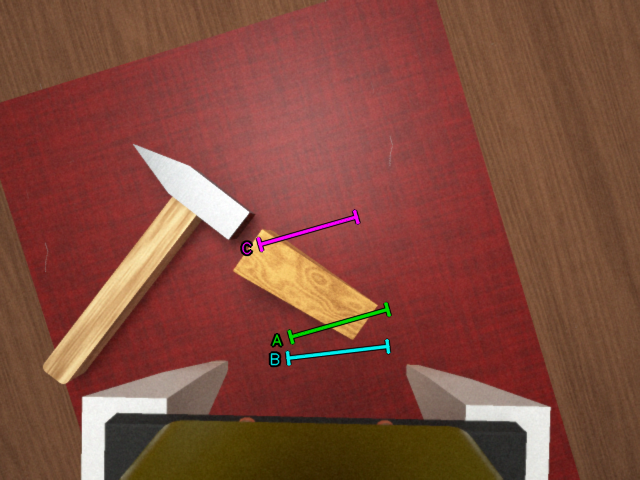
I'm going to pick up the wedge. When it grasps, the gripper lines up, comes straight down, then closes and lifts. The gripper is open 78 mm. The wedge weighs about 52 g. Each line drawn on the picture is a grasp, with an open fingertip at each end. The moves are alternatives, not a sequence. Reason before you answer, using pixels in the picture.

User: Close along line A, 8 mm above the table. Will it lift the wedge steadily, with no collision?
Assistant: Open fingertips: (290, 337) and (387, 309)
Way in: clear.
The fingers overlap it by 6 mm from their tips.
They meet a corner or a slope.
That's too steep for friction to hold.
Answer: No.

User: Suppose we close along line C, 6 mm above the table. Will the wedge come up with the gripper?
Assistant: Open fingertips: (260, 244) and (356, 217)
Way in: a finger hits the wedge at (248, 249).
Answer: No.
